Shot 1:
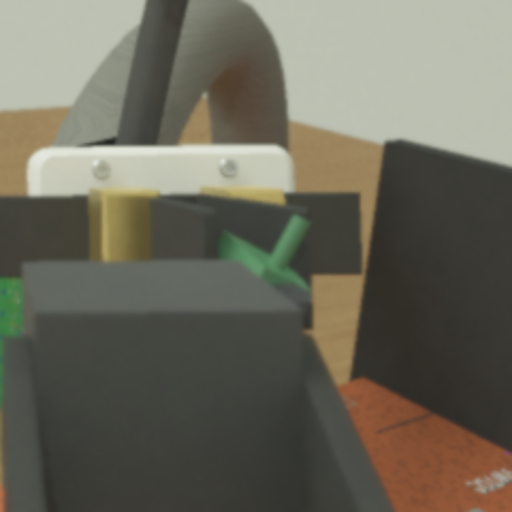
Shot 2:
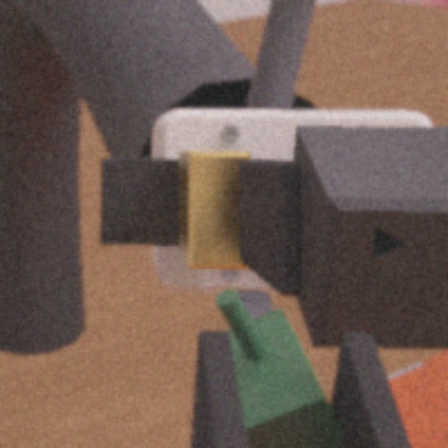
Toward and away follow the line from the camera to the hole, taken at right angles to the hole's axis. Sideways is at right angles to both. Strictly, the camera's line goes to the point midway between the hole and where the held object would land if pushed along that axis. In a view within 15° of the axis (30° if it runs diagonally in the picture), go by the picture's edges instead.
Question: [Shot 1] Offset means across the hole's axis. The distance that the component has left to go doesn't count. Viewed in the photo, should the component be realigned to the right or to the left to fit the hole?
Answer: Left

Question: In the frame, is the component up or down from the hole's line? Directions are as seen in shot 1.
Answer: It's down from the line in the frame.

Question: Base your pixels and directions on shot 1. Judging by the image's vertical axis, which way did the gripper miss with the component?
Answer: Down

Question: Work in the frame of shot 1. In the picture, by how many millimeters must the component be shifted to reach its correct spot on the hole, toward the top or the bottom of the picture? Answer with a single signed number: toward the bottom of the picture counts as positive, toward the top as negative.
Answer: -2.8 mm
